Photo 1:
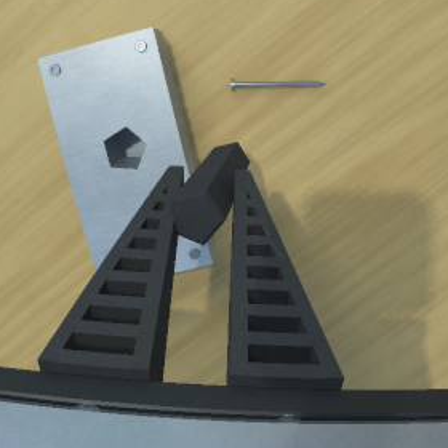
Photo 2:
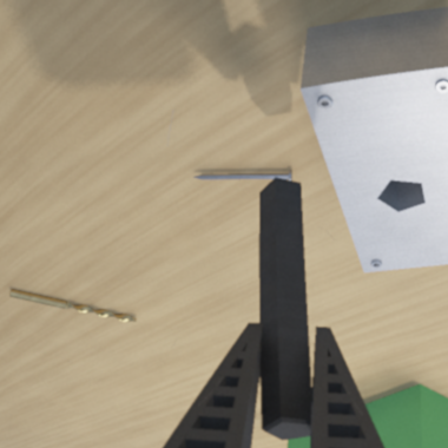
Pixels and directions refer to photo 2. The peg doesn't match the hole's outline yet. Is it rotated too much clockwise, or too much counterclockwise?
It's rotated too much clockwise.
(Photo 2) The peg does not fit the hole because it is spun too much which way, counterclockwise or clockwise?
clockwise
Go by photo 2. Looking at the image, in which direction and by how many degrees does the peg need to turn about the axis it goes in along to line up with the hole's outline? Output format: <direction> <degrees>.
counterclockwise 17
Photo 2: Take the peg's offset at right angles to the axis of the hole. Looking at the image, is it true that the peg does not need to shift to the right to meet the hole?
No
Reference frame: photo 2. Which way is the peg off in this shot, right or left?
It's off to the left.
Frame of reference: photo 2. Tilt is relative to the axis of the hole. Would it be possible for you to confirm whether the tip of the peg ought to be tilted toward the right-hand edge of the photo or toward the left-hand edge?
It ought to be tilted toward the right-hand edge.
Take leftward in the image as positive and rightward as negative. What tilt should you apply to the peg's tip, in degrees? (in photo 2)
-6°
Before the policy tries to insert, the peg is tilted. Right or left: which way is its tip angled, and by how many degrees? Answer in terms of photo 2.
Left, 6 degrees
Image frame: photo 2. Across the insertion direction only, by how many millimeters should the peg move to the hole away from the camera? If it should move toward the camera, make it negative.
+3.1 mm
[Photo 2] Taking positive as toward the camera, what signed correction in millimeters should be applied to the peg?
-3.1 mm
